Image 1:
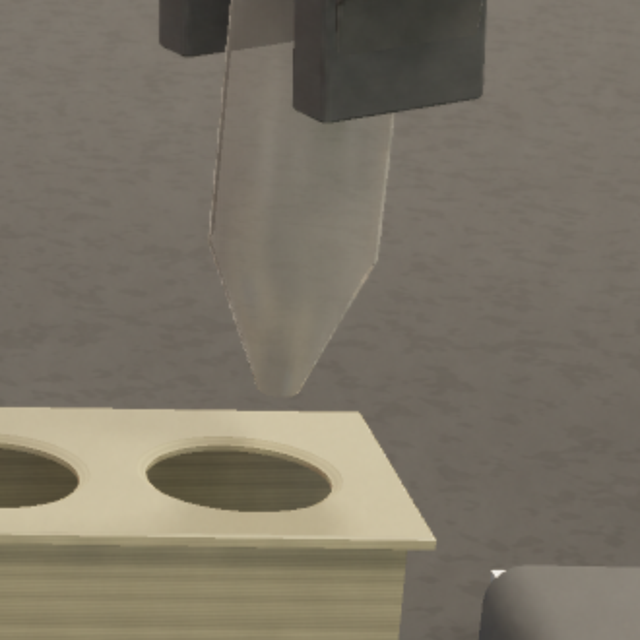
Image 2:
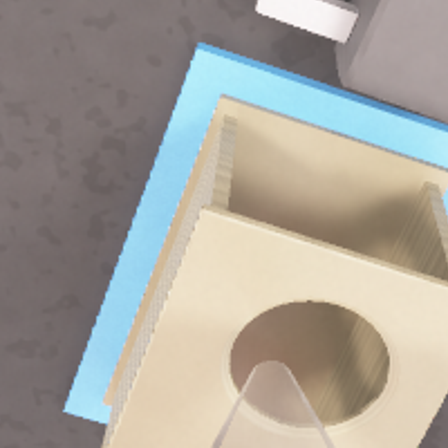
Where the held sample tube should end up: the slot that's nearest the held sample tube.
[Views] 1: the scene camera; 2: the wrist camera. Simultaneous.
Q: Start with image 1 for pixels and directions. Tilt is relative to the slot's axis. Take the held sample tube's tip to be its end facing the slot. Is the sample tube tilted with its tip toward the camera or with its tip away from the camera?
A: It's tilted 1.7° with its tip away from the camera.
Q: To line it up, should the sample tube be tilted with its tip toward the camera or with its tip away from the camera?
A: Tilt it 1.7° with its tip toward the camera.
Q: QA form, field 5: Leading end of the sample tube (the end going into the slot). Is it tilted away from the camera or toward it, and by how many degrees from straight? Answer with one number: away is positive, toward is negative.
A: 1.7°
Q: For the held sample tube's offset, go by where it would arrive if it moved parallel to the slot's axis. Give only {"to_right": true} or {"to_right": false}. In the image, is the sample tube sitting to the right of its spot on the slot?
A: {"to_right": true}
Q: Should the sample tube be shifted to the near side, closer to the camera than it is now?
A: Yes
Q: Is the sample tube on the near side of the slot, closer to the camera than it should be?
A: No
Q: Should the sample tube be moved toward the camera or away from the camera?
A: toward the camera
